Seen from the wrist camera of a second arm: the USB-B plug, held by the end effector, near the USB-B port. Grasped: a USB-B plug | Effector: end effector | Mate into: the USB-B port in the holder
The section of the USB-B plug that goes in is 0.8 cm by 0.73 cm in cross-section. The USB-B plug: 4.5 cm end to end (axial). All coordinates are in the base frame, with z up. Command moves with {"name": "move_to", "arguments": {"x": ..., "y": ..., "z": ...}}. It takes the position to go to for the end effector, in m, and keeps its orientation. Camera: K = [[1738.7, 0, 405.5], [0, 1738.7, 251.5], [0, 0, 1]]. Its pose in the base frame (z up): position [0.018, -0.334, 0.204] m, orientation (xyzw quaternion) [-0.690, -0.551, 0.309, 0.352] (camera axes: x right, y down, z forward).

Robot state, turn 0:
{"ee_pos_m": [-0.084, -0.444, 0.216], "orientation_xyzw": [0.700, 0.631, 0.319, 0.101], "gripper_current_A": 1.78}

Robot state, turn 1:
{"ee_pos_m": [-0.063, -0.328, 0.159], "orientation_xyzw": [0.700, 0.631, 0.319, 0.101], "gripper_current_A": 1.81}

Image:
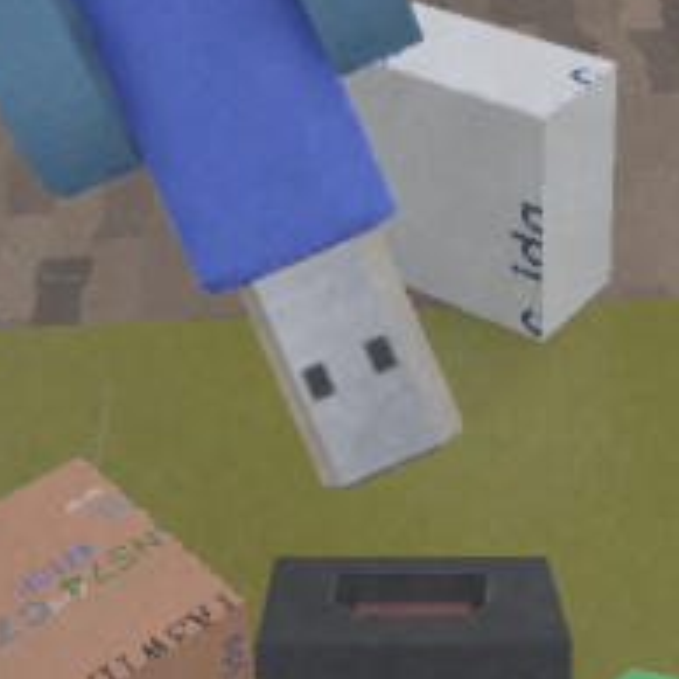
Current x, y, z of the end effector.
[-0.063, -0.328, 0.159]
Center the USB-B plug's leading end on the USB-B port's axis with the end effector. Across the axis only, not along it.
{"name": "move_to", "arguments": {"x": -0.064, "y": -0.327, "z": 0.158}}
